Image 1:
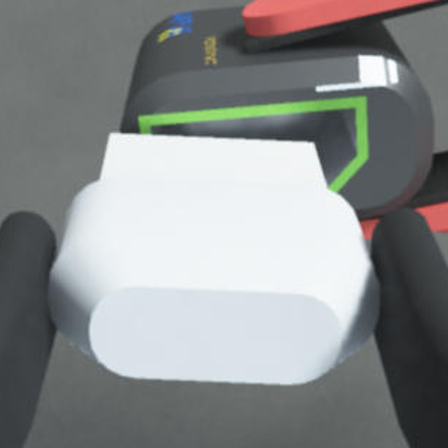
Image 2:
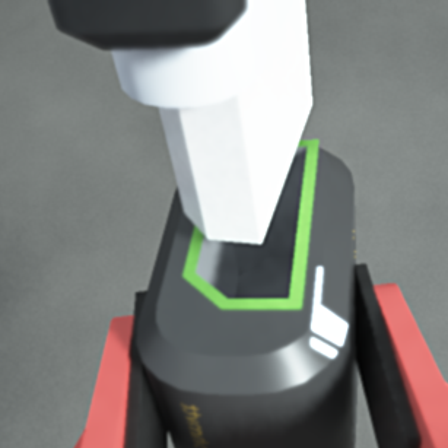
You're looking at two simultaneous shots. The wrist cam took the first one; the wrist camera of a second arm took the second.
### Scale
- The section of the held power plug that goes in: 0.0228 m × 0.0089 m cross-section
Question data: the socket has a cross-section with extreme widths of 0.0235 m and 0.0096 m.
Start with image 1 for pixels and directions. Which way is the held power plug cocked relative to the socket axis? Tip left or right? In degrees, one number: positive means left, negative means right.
+1
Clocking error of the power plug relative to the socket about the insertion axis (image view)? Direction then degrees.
CW 8 deg
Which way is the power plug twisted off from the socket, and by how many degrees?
Clockwise, 8°
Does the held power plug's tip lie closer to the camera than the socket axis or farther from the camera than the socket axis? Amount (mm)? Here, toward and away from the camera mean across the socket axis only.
Farther, 1.1 mm
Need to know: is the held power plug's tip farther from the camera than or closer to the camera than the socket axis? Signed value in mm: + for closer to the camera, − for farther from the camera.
-1.1
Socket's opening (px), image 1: (255, 155)
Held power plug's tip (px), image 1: (209, 174)
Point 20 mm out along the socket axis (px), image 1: (263, 227)
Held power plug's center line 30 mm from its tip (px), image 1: (214, 299)
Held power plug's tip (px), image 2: (247, 167)
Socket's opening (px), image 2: (253, 217)
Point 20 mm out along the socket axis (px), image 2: (224, 33)
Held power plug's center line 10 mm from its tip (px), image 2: (234, 83)
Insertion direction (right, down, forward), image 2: [0.15, 0.64, 0.75]
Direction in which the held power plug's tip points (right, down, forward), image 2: [0.15, 0.63, 0.76]
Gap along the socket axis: 2.2 mm
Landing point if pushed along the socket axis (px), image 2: (250, 184)
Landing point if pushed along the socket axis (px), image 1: (209, 167)
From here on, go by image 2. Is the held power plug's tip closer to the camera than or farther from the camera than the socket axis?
Farther
